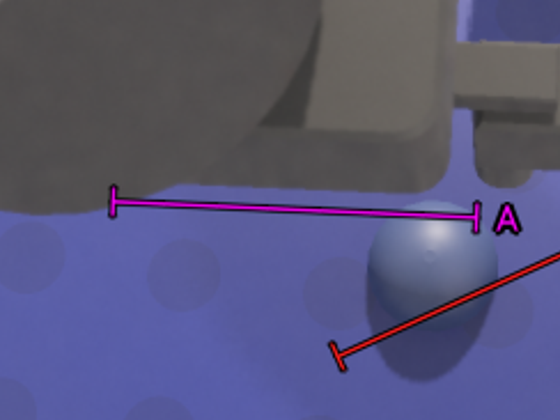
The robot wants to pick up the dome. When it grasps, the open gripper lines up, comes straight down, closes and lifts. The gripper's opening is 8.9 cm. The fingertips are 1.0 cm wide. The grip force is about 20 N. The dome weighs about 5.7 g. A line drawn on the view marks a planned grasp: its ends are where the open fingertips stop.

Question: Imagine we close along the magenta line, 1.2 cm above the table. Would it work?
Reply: No.
